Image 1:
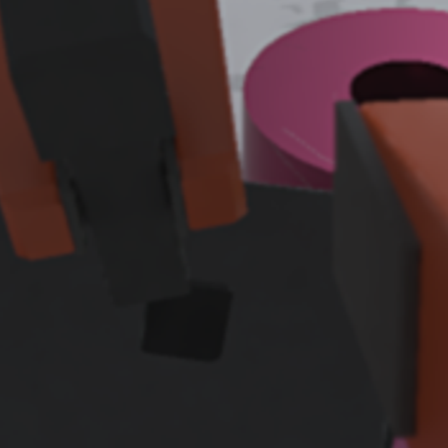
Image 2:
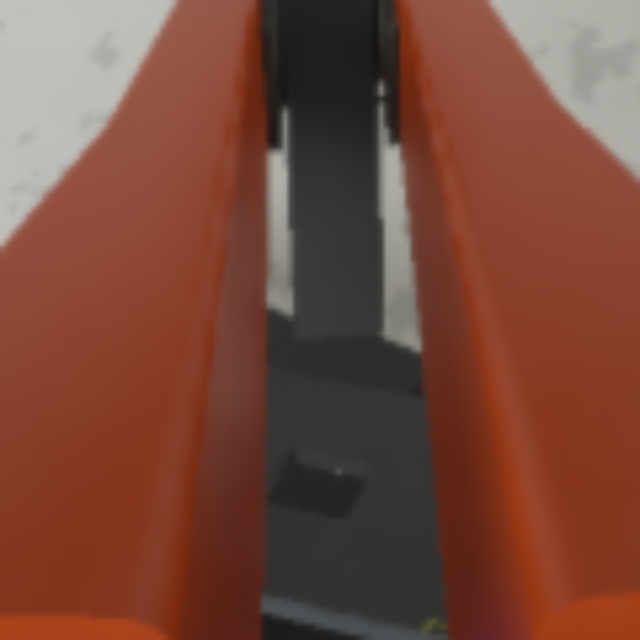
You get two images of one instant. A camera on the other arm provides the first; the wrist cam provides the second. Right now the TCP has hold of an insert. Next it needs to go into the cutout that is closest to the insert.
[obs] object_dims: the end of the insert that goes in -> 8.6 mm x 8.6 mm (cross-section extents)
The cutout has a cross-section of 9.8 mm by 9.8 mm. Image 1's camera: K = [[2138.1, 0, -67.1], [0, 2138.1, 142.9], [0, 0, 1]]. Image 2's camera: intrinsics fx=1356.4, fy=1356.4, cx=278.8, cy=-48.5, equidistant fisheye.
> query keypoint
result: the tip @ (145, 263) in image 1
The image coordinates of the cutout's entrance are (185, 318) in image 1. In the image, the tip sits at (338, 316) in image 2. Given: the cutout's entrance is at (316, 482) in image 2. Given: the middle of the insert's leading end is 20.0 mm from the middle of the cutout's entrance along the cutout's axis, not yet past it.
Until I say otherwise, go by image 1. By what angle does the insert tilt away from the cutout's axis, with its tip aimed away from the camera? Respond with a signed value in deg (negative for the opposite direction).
4

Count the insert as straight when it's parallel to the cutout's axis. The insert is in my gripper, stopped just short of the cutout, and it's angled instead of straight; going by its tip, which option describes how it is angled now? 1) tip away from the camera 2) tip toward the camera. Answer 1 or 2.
1

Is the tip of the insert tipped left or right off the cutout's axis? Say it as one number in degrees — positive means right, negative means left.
-1

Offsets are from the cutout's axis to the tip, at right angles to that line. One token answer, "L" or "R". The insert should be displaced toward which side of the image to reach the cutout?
R

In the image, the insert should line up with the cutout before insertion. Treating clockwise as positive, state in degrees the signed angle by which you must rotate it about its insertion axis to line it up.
+21°

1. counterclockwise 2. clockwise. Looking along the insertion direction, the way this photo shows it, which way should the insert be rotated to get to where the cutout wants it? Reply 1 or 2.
2

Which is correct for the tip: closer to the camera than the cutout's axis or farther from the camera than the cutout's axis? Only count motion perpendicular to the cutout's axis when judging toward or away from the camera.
closer

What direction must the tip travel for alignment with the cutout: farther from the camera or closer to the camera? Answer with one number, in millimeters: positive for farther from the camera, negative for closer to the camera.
0.8
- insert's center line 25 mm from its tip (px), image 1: (121, 177)
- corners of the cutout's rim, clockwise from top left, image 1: (152, 274), (234, 285), (220, 364), (136, 351)
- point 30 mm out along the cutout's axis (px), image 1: (152, 212)
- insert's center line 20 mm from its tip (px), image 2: (332, 124)
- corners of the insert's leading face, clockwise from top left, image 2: (294, 297), (380, 294), (385, 334), (294, 338)
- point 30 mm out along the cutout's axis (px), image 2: (315, 231)
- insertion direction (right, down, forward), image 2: [0.02, 0.96, 0.27]
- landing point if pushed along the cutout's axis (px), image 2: (337, 476)
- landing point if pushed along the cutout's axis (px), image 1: (168, 330)

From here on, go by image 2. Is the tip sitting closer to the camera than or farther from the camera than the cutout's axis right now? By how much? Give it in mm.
1.1 mm farther

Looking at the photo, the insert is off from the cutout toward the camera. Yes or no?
No

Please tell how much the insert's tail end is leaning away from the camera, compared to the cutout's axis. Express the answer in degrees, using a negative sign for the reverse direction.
4

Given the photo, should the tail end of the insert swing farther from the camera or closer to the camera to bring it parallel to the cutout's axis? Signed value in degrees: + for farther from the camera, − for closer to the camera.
-4
